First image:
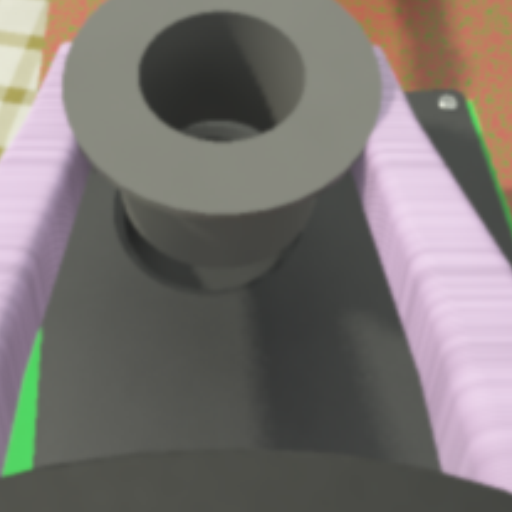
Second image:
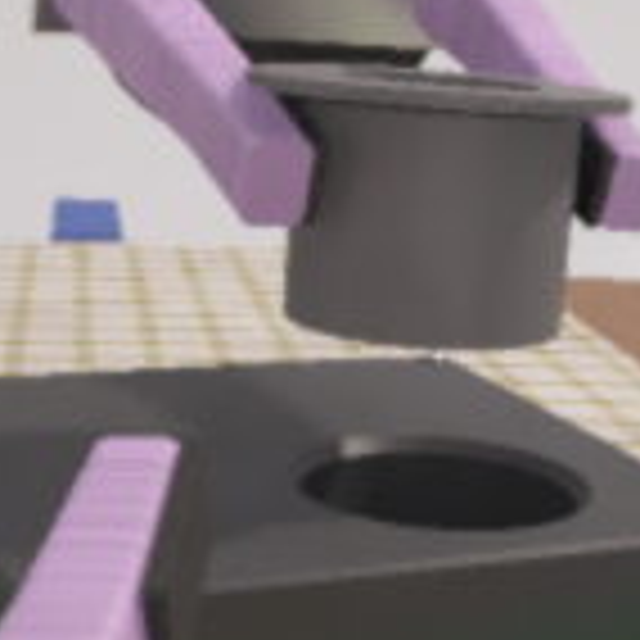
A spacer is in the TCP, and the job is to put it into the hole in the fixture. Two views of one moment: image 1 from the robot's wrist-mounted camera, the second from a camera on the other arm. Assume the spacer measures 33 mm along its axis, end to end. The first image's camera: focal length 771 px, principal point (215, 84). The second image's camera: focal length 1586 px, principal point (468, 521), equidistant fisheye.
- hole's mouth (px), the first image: (209, 203)
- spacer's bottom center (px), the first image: (219, 177)
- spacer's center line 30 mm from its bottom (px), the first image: (221, 82)
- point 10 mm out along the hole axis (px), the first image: (209, 180)
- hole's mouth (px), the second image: (439, 478)
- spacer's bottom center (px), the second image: (421, 319)
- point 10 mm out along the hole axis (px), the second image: (445, 408)
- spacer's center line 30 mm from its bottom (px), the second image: (439, 98)
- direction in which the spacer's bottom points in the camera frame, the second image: [-0.08, 0.94, 0.32]
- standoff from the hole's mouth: 21.0 mm
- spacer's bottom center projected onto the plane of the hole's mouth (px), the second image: (410, 466)
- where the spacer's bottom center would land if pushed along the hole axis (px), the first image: (218, 228)
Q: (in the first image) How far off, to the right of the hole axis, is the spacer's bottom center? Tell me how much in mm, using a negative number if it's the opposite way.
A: 2.0
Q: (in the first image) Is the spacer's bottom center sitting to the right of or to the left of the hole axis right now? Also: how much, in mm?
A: right, 2.0 mm
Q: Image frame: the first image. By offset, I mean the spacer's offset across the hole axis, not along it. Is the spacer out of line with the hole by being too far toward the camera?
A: Yes
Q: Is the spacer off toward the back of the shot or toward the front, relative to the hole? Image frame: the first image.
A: Toward the front
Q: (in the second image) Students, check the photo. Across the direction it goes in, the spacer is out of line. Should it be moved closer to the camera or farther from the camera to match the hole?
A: Closer
